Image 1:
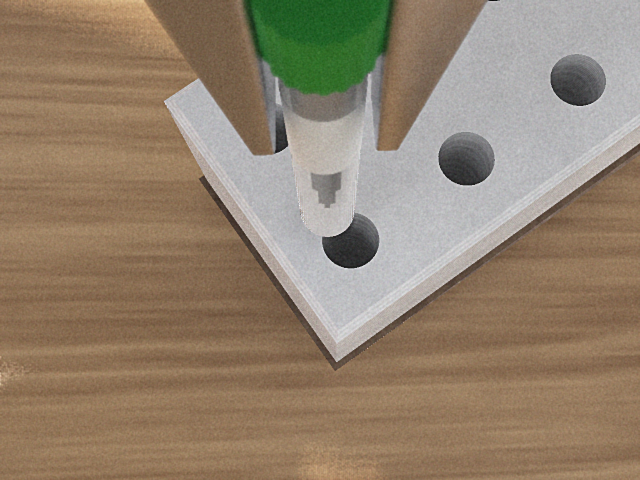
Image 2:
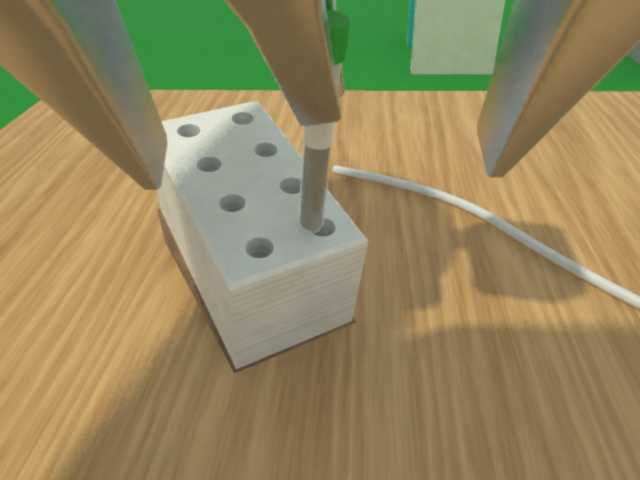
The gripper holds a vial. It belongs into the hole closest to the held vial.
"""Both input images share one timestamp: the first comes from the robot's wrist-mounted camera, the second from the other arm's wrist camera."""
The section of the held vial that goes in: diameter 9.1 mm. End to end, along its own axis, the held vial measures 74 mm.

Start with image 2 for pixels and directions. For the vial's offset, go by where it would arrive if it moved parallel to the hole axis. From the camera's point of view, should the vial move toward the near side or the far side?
Toward the far side.
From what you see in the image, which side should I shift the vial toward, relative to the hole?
The right
